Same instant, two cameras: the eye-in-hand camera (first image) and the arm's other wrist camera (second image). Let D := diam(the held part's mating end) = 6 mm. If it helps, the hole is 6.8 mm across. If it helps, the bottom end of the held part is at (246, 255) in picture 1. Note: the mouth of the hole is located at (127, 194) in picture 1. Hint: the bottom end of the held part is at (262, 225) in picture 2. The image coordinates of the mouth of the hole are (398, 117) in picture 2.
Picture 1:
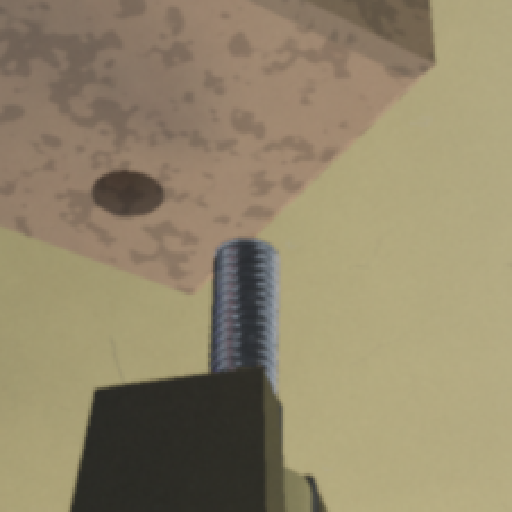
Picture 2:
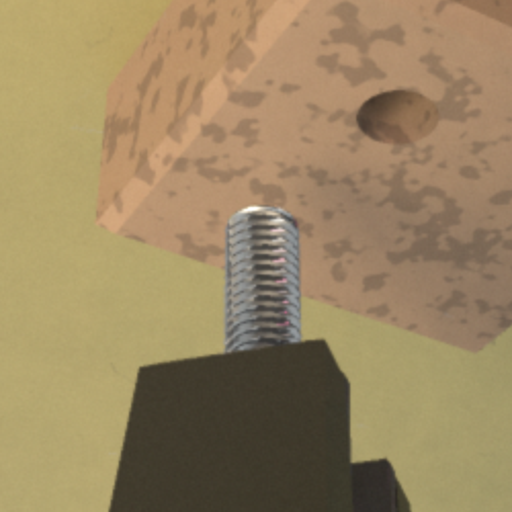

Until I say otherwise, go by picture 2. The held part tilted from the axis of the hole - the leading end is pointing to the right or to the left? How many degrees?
left, 1°
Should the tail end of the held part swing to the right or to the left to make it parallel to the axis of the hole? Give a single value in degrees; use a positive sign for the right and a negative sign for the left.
-1
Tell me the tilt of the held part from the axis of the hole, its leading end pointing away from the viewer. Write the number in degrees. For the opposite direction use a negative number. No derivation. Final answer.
1
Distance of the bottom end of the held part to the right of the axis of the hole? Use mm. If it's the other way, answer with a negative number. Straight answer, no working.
-11.0
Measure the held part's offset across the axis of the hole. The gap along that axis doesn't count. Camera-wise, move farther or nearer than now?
Nearer
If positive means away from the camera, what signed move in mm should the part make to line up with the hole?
-2.7 mm
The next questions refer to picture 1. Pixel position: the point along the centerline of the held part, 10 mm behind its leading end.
(243, 351)
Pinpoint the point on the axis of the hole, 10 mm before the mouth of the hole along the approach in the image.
(122, 282)
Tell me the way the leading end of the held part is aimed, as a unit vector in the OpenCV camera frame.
[0.01, -0.85, 0.53]
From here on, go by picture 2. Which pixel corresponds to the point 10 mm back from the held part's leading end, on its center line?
(262, 330)
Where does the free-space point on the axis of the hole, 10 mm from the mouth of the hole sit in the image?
(401, 216)
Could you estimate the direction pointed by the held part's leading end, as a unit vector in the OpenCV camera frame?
[-0.04, -0.84, 0.54]
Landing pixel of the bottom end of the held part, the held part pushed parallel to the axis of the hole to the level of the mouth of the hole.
(264, 139)
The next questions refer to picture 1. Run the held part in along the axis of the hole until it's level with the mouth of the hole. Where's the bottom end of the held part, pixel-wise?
(247, 177)
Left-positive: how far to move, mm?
10.9 mm
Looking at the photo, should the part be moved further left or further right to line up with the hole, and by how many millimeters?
Further left, 10.9 mm
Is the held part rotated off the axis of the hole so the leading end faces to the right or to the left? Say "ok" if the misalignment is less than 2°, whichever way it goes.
ok
